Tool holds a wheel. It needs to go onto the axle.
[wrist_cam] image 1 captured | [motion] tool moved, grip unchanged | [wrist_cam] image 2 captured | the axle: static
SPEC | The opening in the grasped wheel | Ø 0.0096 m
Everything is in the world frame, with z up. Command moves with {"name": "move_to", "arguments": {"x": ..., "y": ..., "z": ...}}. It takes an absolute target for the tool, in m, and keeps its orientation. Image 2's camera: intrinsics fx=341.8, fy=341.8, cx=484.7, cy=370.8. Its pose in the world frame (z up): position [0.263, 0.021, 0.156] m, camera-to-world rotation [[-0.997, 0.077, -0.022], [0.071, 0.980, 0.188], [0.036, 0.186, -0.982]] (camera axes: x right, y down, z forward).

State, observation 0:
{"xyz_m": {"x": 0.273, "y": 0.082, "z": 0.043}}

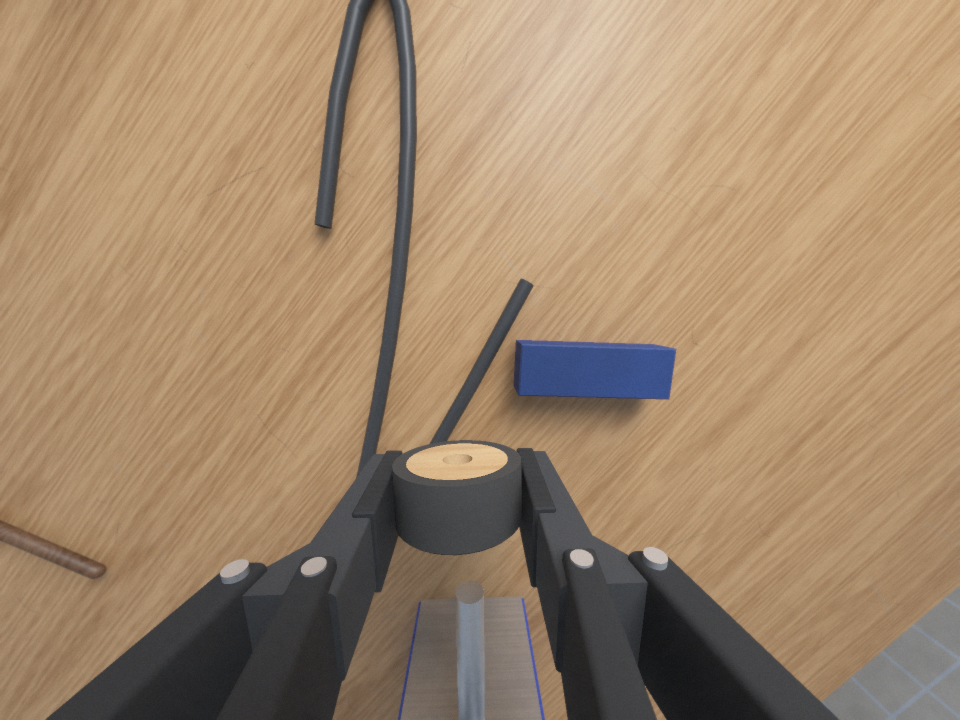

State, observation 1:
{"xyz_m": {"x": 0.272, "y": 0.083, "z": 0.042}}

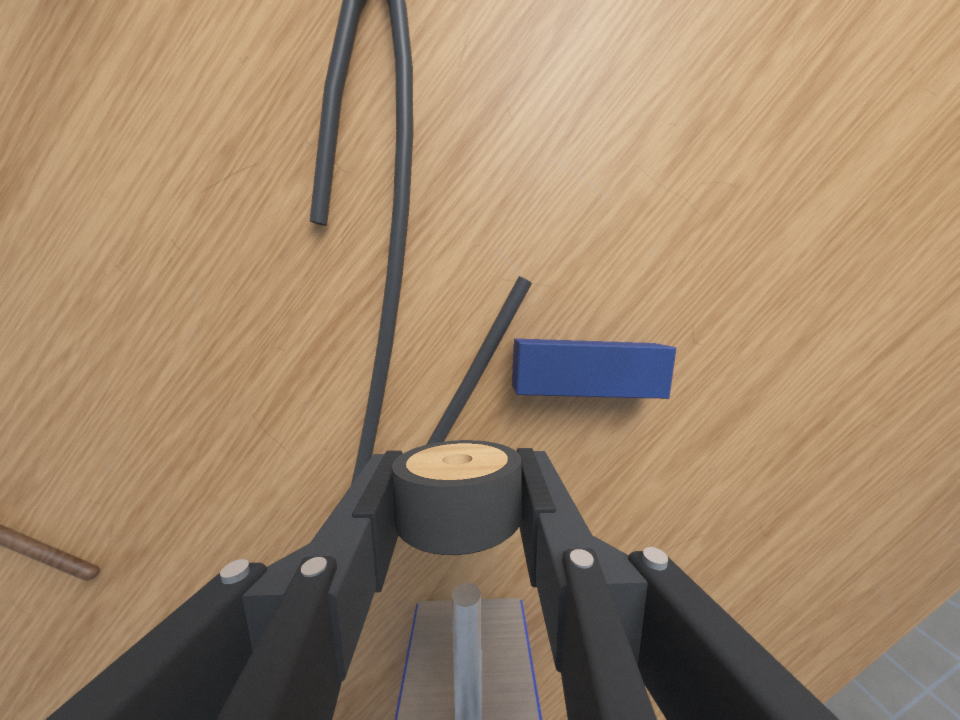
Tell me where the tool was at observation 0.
{"x": 0.273, "y": 0.082, "z": 0.043}
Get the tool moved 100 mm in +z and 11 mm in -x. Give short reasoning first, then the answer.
Now at {"x": 0.272, "y": 0.083, "z": 0.042}
Move by {"x": -0.011, "y": 0.000, "z": 0.100}
x: 0.272 - 0.011 = 0.261
y: 0.083 + 0.000 = 0.083
z: 0.042 + 0.100 = 0.142
Answer: {"name": "move_to", "arguments": {"x": 0.261, "y": 0.083, "z": 0.142}}
